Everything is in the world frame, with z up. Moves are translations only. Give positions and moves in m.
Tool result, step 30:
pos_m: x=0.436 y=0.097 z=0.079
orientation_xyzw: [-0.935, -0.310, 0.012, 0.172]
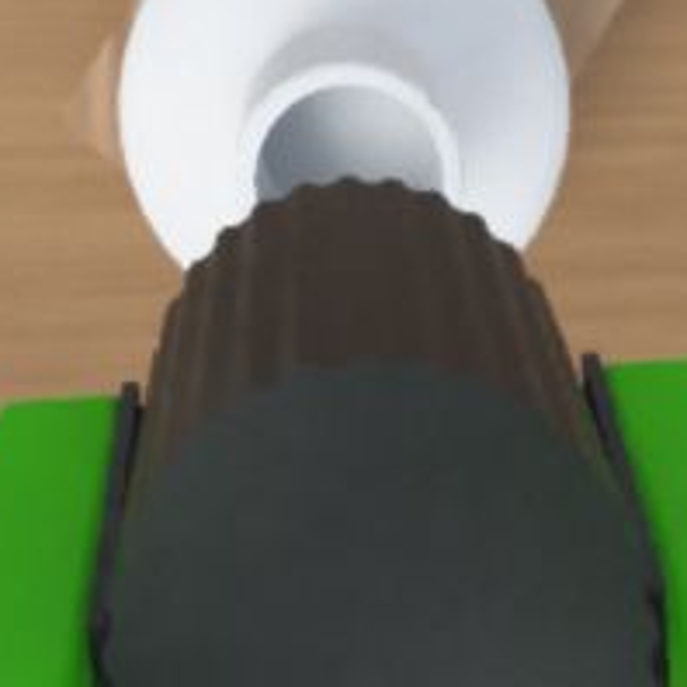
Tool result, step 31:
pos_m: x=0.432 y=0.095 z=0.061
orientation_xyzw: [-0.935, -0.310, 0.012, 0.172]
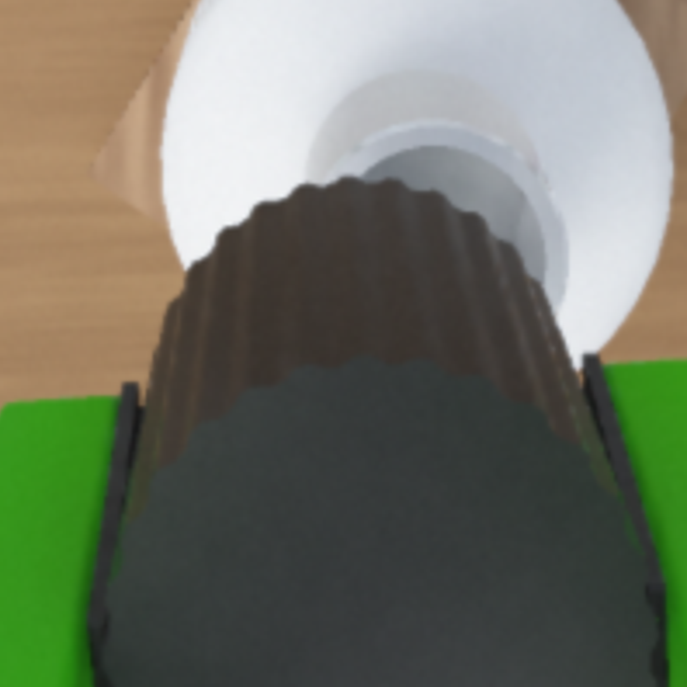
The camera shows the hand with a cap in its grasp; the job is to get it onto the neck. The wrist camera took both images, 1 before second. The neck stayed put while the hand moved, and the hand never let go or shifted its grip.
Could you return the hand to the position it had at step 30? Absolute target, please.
x=0.436 y=0.097 z=0.079
